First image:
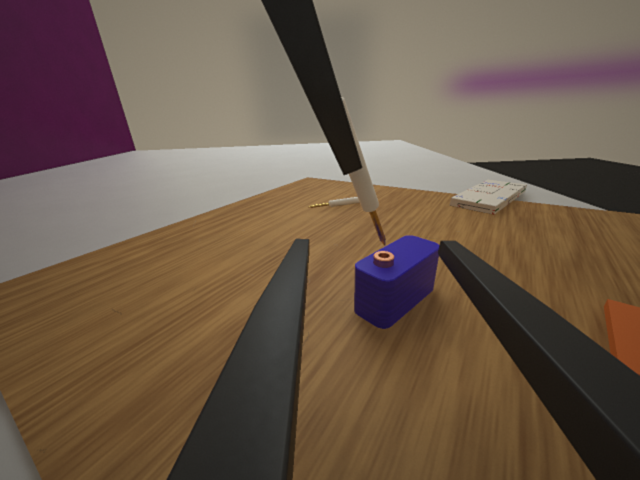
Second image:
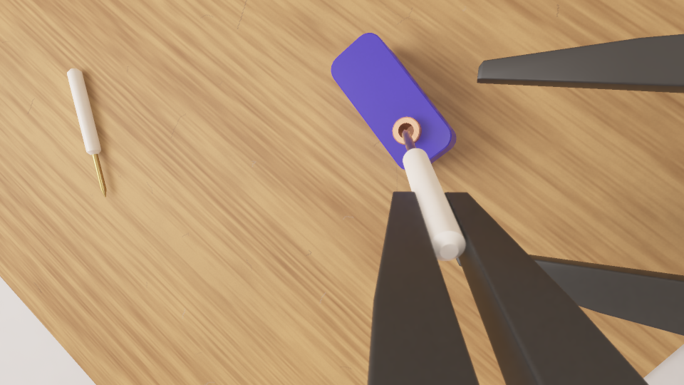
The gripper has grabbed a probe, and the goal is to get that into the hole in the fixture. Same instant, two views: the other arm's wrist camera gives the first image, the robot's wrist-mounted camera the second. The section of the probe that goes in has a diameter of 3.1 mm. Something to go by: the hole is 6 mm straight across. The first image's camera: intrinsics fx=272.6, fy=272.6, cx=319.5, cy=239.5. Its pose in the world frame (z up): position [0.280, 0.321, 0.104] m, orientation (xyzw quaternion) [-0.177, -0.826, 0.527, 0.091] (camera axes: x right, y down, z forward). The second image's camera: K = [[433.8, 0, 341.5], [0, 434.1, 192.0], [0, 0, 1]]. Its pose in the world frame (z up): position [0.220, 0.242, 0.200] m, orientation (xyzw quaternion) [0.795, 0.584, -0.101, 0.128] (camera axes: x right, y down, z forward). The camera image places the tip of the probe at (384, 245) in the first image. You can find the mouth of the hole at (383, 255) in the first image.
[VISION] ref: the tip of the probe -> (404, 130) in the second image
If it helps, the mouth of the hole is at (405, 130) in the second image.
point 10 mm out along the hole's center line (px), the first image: (385, 238)
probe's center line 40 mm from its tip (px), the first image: (362, 184)
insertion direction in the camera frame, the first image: [0.04, 0.90, 0.43]
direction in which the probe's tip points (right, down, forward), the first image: [0.39, 0.65, 0.65]
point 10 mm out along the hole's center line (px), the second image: (401, 129)
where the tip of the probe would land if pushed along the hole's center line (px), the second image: (407, 130)
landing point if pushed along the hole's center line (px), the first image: (384, 255)
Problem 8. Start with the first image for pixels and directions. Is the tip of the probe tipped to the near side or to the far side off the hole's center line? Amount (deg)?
far side, 23.8°
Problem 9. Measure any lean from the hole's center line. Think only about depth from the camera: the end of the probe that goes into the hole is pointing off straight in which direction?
Away from the camera
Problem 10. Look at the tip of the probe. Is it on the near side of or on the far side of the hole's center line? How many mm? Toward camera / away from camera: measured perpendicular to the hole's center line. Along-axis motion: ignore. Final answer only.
near side, 0.5 mm
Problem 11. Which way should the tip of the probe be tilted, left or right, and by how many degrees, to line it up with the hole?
Left, 15.6 degrees
